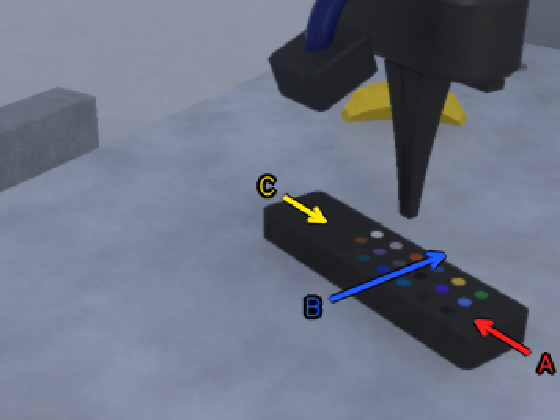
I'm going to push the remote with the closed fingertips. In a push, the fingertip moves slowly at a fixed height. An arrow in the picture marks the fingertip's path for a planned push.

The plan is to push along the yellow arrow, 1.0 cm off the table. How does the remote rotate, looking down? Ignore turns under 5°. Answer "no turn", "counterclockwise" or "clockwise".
no turn
